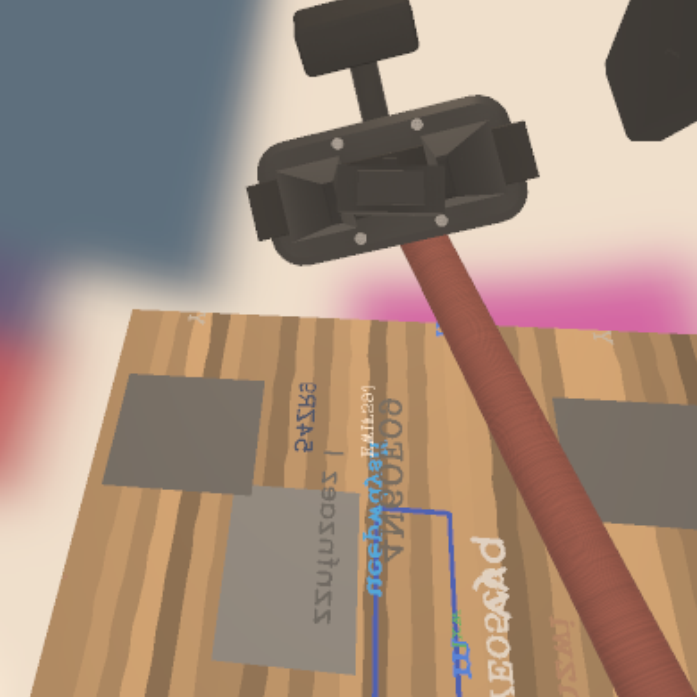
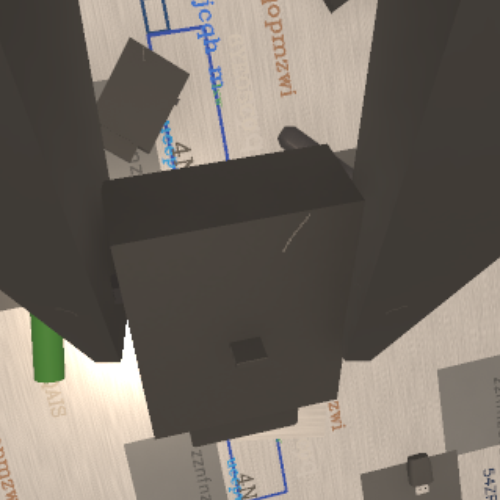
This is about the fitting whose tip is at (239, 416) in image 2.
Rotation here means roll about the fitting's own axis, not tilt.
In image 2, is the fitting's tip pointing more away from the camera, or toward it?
away
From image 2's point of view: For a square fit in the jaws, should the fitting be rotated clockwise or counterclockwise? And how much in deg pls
13.8° clockwise
